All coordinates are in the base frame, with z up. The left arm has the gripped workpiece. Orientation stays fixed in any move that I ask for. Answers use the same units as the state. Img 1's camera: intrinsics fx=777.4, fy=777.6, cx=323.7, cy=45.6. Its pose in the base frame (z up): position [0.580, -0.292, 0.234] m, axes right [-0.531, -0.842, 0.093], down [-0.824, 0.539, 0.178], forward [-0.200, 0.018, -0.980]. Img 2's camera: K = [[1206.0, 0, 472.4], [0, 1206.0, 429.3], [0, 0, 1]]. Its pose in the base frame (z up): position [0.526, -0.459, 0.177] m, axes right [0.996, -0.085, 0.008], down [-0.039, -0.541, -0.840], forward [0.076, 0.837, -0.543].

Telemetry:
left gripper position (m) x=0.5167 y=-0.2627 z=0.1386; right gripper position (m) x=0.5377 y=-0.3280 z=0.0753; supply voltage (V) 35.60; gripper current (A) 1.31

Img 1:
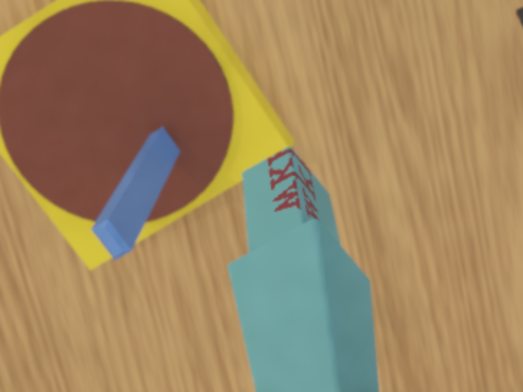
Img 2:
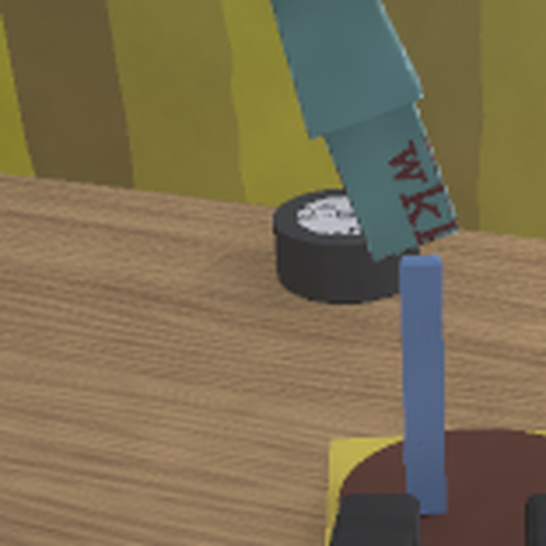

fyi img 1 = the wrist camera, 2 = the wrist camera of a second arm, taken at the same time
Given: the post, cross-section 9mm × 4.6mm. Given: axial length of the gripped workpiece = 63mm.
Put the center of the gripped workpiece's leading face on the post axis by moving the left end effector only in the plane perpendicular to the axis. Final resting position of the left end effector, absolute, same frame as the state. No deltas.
x=0.5193 y=-0.2175 z=0.1337
